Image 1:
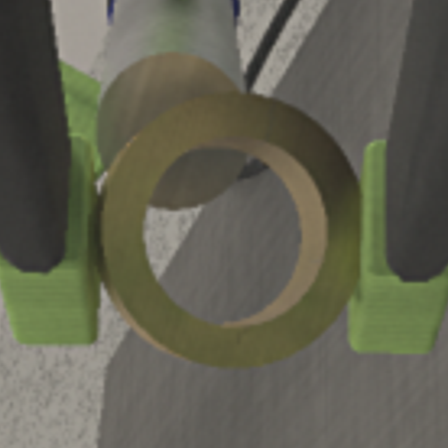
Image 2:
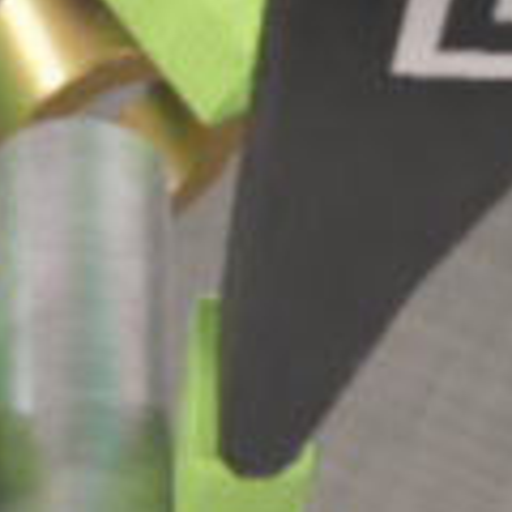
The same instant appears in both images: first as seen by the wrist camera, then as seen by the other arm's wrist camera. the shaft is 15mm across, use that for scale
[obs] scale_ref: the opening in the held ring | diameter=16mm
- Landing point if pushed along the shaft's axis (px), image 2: (123, 249)
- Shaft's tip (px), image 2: (75, 190)
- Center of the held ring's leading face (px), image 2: (123, 155)
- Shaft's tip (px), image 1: (173, 133)

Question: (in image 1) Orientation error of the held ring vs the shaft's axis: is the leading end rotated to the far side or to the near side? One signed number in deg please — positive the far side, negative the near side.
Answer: 20.1

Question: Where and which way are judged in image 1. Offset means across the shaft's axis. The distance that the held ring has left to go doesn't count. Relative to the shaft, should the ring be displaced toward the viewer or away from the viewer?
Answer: Toward the viewer

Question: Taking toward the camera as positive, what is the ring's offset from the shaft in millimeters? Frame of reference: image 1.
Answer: -6.8 mm

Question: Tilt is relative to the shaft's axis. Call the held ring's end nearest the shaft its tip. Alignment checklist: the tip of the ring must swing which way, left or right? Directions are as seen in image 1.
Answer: right

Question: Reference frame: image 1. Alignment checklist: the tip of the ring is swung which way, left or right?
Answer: left
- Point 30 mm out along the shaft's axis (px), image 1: (173, 235)
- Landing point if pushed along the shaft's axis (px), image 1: (214, 202)
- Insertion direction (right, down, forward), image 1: [-0.03, -0.53, 0.85]
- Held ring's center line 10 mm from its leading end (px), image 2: (80, 68)
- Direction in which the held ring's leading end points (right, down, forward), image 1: [-0.17, -0.20, 0.97]
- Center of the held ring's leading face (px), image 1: (217, 236)

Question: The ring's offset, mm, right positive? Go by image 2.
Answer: 3.9 mm

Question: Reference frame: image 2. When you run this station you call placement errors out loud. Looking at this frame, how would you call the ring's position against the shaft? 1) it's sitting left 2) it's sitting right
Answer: 2
